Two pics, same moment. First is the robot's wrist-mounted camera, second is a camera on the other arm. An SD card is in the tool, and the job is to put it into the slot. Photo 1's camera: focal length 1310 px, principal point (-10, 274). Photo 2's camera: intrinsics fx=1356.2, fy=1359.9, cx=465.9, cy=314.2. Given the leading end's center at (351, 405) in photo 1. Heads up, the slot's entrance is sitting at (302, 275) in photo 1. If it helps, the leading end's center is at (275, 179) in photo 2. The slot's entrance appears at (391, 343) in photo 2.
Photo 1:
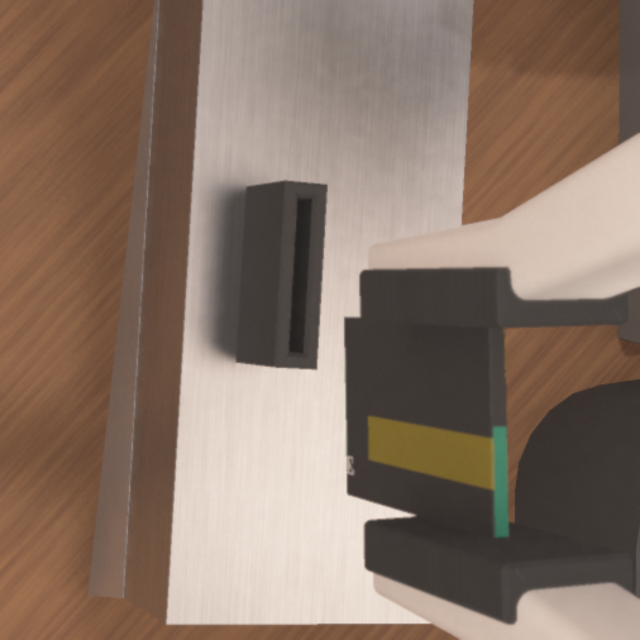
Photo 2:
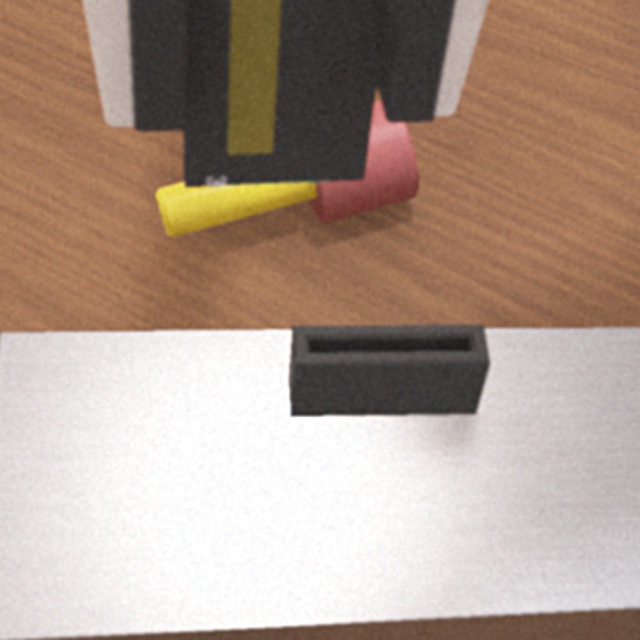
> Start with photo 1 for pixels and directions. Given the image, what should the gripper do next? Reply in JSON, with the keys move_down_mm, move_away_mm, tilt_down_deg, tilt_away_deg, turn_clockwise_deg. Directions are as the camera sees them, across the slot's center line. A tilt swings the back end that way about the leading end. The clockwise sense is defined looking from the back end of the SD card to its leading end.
{"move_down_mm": -18.3, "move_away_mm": 6.3, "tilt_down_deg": 0, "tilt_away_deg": 1, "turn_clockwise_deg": 5}
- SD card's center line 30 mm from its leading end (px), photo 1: (488, 429)
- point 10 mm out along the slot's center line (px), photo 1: (335, 275)
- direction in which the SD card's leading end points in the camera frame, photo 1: [-0.25, 0.01, 0.97]
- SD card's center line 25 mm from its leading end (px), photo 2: (284, 30)
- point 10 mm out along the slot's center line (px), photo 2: (399, 300)
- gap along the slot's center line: 0.0275 m
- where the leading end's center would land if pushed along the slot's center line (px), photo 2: (266, 309)
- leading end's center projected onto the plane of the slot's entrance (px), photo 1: (257, 389)
